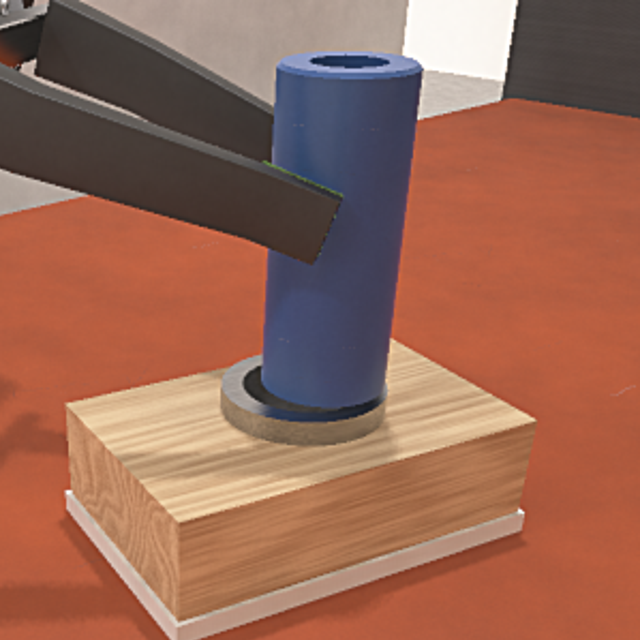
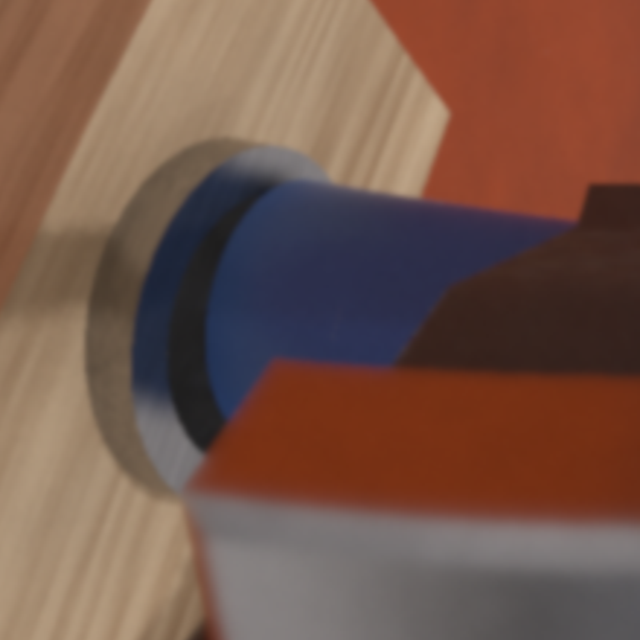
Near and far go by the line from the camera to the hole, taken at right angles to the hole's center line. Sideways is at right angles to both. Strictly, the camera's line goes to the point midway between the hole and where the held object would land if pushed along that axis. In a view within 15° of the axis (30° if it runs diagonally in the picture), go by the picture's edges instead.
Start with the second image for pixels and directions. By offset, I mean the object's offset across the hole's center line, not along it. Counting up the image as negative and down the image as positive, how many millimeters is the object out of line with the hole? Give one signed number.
-3.7 mm
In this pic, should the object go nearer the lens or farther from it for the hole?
Nearer
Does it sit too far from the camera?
Yes.
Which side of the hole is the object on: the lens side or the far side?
the far side
